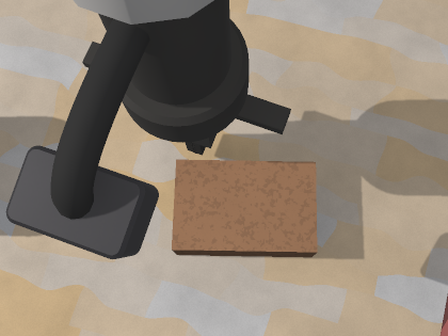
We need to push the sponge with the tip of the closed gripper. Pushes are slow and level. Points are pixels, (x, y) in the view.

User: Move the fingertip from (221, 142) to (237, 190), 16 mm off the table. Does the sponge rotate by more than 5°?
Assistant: No
